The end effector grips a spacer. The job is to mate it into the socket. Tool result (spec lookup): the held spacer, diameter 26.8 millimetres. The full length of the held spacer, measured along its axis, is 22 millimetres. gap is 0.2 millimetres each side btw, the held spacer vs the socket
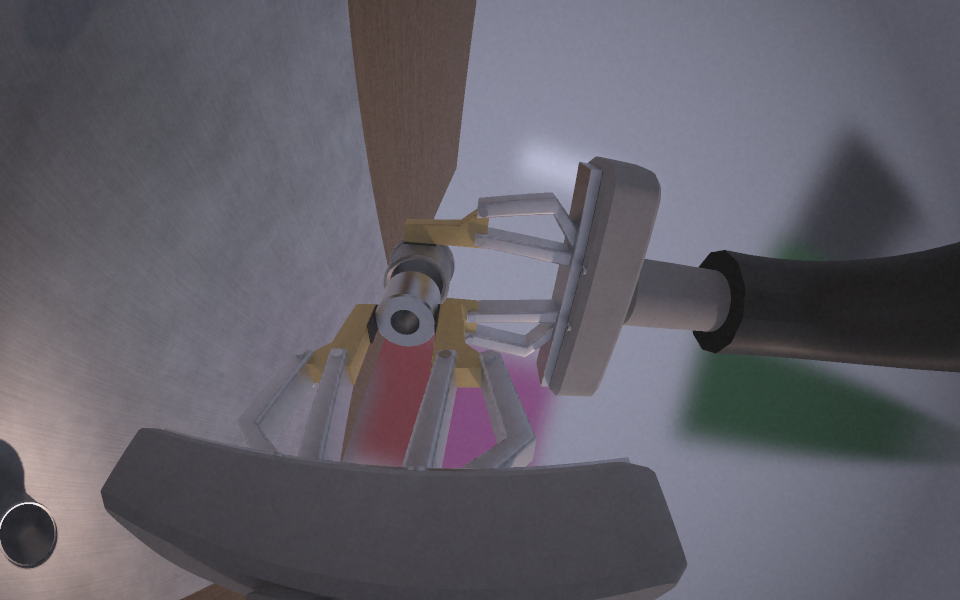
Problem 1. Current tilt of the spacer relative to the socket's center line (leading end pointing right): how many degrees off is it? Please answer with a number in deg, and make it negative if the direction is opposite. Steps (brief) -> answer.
Leading end at (412, 296)
20 mm back along its center line: (405, 319)
If it were straight, that would be at (405, 319)
The difference has a component of 0.0 px left
At about 2.34 px/mm, that's 0.0 / 2.34 = 0.0 mm
Its tail end leans asin(0.0 / 20) = 0° that way
So: 0
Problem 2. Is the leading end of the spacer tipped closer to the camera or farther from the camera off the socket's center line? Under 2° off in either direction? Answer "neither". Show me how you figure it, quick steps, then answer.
If it were straight, the spacer would be seen about 31° from end-on
It's seen about 31° from end-on
Its tail end leans 31 - 31 = 0°
So: neither
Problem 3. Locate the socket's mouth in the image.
(415, 285)
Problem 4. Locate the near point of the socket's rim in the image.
(422, 262)
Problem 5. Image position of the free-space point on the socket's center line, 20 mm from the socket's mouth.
(409, 306)
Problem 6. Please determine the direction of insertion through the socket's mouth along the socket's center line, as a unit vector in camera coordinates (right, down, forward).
[-0.02, -0.50, 0.86]
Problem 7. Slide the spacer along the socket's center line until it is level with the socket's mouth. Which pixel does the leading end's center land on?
(415, 285)
